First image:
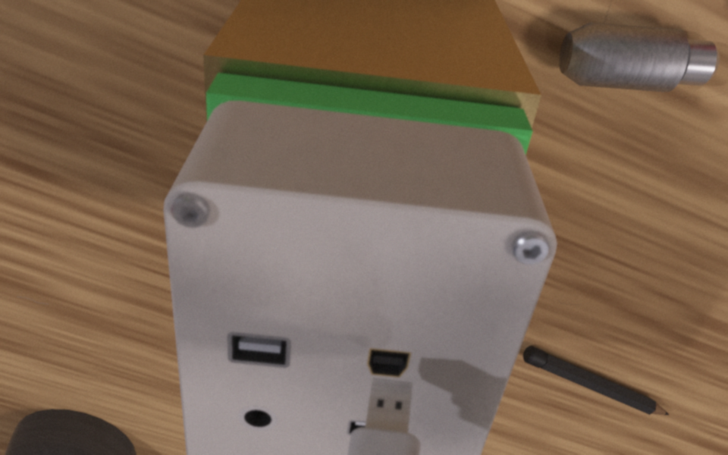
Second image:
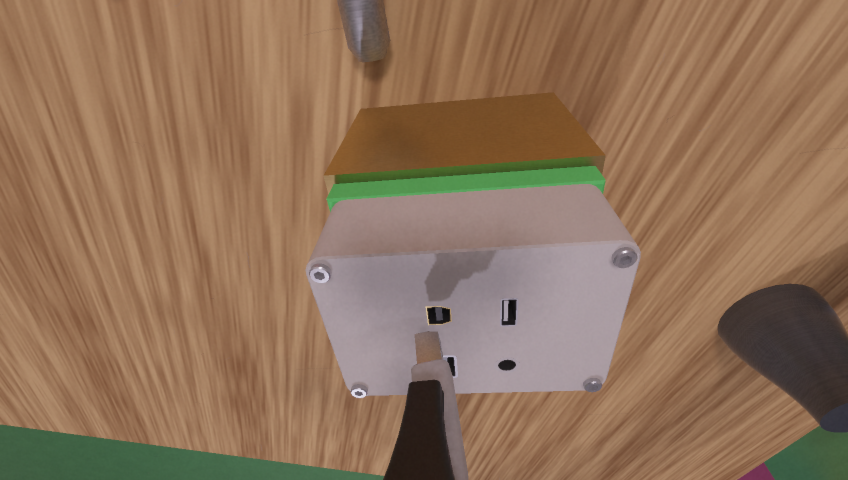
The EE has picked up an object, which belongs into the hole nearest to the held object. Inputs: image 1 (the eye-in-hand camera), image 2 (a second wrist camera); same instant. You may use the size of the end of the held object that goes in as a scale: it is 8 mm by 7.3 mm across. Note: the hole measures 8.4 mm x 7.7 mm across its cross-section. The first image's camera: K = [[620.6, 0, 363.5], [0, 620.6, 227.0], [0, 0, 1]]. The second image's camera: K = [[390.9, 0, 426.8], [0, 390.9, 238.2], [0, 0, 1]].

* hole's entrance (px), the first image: [388, 363]
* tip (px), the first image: [392, 389]
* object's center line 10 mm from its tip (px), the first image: [386, 434]
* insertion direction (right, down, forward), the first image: [0.03, -0.58, 0.81]
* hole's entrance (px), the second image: [439, 315]
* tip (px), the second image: [428, 338]
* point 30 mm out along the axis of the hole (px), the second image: [438, 394]
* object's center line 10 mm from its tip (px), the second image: [431, 366]
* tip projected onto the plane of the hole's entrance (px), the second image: [429, 315]
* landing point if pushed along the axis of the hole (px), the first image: [392, 352]
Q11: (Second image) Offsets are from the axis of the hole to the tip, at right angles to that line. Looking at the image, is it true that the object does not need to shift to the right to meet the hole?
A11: No
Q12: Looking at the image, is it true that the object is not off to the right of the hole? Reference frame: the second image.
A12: Yes
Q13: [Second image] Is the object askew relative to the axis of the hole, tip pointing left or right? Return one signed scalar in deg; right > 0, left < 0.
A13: -7.5
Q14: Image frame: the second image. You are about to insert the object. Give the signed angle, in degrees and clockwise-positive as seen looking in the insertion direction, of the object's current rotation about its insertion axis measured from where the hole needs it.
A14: -6.1°
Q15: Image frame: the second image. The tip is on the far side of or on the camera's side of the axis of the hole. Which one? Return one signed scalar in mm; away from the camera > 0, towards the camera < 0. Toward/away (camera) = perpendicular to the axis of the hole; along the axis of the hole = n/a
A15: -0.1
